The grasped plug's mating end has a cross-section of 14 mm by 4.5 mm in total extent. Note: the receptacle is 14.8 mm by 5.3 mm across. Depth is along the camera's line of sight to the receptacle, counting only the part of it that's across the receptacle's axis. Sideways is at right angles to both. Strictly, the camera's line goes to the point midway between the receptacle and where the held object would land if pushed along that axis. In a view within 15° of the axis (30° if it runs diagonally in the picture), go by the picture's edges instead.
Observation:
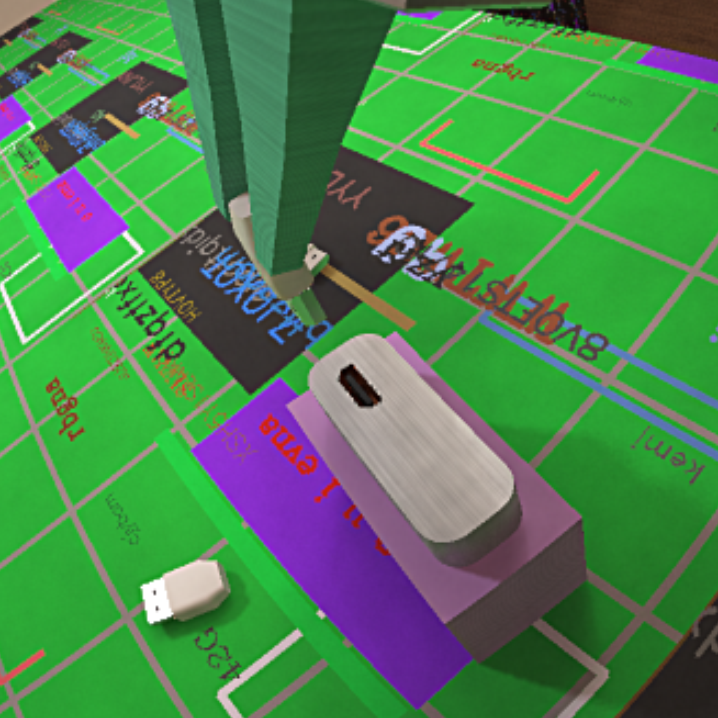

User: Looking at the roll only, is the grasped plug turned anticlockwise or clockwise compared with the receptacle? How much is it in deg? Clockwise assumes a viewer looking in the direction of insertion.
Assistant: 0 deg
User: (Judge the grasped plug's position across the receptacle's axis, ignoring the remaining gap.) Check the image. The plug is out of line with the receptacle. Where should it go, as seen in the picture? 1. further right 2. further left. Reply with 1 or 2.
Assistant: 1
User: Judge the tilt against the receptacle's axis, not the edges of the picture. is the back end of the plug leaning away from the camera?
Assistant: yes
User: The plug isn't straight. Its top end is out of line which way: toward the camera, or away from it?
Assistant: away
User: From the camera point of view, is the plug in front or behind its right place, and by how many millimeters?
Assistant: Behind, 2.7 mm
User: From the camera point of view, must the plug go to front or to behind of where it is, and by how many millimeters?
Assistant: To front, 2.7 mm
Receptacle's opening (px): [357, 387]
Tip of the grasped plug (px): [305, 310]
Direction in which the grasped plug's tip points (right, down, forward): [0.37, 0.80, 0.46]
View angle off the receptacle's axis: 40 deg
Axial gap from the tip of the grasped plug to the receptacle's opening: 27.1 mm
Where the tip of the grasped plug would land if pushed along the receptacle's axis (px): [346, 383]
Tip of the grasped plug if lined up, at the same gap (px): [318, 313]
